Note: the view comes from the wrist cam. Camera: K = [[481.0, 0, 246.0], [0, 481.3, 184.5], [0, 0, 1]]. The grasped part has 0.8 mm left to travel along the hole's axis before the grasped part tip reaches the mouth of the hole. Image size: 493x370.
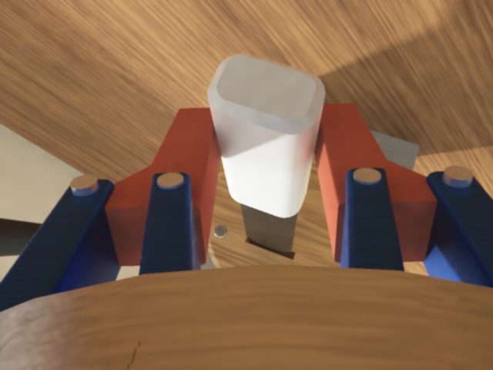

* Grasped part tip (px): [269, 246]
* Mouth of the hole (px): [270, 247]
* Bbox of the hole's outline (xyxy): [244, 234, 295, 259]
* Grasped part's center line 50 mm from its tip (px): [268, 211]
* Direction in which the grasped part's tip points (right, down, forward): [0.05, 0.36, 0.93]
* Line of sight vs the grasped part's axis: 14°
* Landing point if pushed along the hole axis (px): [269, 247]
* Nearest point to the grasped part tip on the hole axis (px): [270, 246]

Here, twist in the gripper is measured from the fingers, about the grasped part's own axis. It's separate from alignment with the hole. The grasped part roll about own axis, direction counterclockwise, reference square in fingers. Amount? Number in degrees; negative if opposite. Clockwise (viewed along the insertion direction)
-22

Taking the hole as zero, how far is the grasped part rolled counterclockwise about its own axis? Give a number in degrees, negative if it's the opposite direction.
0

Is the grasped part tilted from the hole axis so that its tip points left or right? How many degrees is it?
0°

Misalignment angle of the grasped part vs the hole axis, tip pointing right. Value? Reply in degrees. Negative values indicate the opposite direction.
0

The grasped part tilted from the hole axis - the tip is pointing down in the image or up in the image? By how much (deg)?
0°
